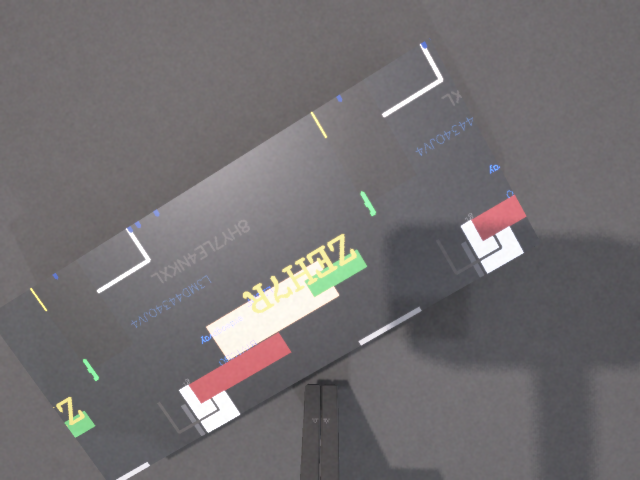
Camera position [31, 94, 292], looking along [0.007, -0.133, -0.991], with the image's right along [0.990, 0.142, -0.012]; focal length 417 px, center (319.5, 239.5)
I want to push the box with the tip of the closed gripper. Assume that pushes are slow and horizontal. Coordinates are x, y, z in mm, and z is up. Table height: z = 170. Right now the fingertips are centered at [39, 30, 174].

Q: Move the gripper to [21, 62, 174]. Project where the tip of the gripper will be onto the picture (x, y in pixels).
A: [277, 290]

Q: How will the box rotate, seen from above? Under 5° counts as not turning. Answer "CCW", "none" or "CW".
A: none
